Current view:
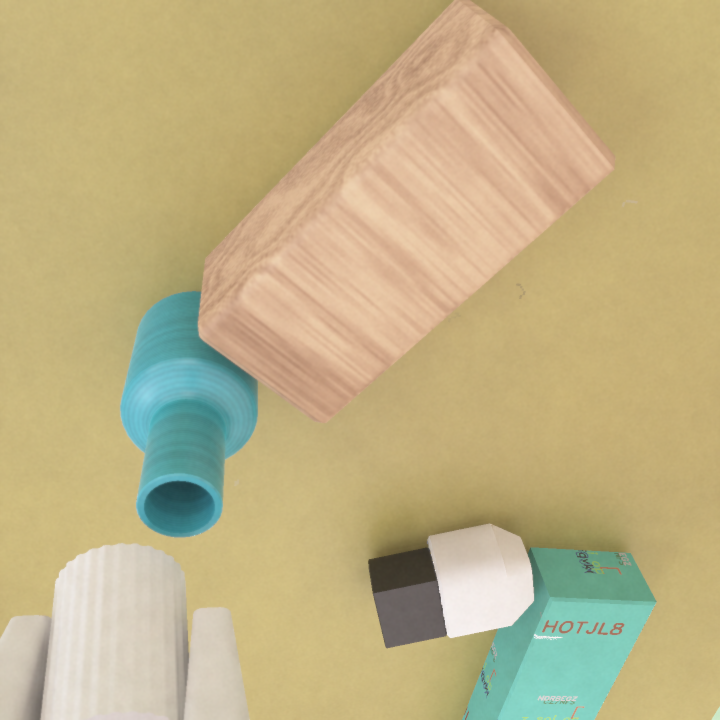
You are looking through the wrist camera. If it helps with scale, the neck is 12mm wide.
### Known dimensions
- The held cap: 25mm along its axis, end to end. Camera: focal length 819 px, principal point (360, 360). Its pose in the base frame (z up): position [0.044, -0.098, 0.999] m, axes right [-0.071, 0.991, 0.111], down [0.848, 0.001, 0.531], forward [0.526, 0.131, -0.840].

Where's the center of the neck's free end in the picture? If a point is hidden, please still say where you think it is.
(179, 507)
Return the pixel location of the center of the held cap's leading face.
(121, 585)
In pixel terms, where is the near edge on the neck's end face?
(185, 475)
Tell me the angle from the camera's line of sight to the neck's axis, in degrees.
42
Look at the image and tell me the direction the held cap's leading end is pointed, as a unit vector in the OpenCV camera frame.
[-0.20, -0.59, 0.78]
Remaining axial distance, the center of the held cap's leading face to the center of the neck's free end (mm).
3.5 mm
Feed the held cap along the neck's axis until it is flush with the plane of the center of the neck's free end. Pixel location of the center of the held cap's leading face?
(124, 567)
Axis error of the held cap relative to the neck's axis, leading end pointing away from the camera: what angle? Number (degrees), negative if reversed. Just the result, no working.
-4
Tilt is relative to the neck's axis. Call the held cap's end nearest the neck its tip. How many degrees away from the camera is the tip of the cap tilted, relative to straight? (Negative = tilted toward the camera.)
-4°
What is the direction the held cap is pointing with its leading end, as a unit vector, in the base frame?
[-0.08, -0.10, -0.99]
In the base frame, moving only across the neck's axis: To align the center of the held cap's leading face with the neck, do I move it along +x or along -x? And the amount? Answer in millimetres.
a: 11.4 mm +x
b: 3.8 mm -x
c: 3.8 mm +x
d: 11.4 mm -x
d
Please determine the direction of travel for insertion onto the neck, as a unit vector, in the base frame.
[0.00, 0.00, -1.00]
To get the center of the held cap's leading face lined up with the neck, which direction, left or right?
Right
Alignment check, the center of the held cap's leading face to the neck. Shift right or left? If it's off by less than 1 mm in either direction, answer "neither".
Right
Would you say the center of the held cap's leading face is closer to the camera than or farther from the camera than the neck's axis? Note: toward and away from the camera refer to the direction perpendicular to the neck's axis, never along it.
Farther
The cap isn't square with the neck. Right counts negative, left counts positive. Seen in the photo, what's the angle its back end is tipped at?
-6°
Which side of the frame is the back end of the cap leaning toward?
Right
